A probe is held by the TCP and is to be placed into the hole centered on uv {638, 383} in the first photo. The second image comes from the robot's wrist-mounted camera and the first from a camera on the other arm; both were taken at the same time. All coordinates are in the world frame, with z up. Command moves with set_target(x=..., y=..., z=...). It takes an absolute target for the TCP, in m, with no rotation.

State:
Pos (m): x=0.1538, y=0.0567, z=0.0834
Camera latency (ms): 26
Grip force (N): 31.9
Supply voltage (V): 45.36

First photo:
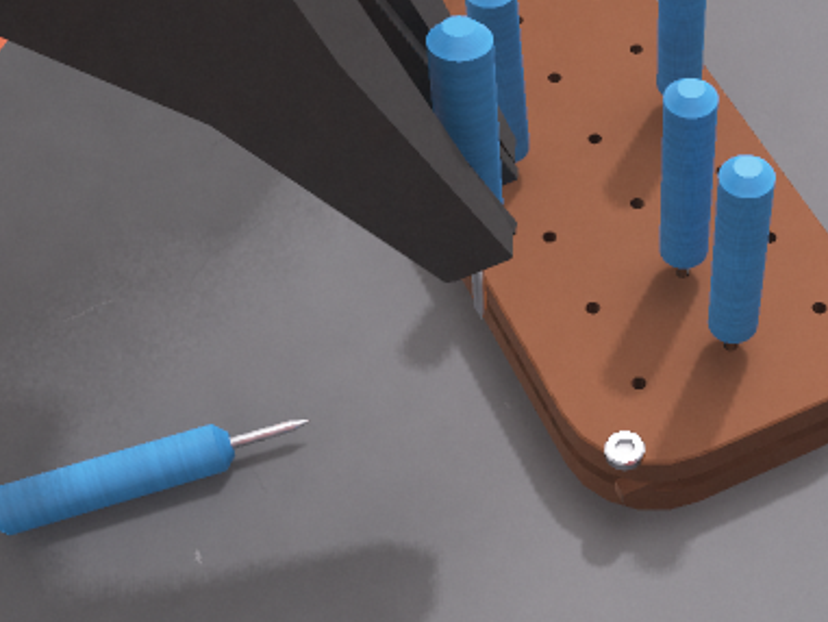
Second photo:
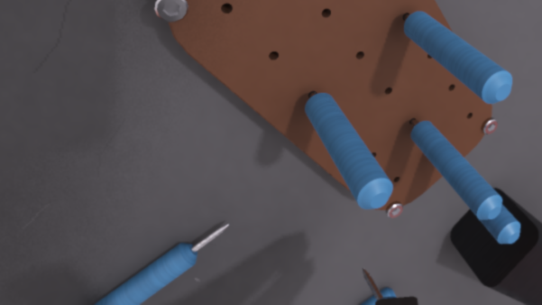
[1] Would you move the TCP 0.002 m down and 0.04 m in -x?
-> set_target(x=0.1138, y=0.0567, z=0.0814)

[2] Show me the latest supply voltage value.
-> 45.36 V

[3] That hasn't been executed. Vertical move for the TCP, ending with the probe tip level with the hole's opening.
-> set_target(x=0.1538, y=0.0567, z=0.0617)
